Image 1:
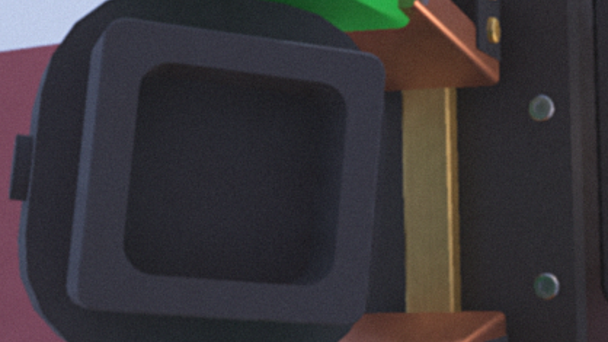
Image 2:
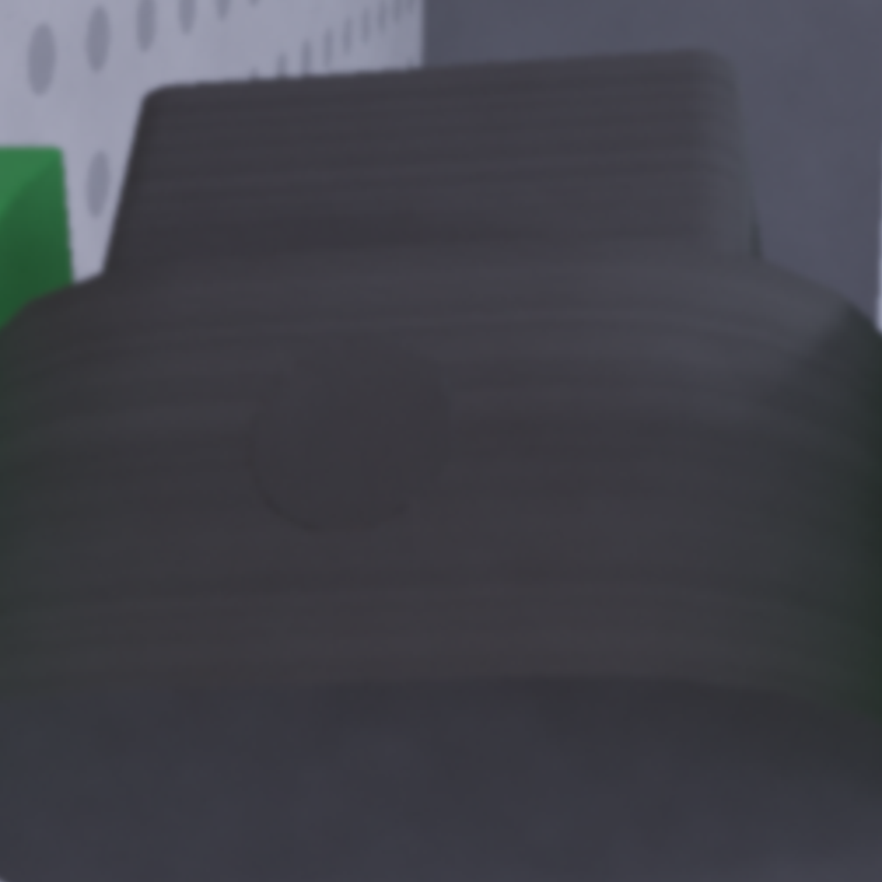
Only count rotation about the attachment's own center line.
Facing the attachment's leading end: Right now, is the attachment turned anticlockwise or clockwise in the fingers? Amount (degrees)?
clockwise, 6°
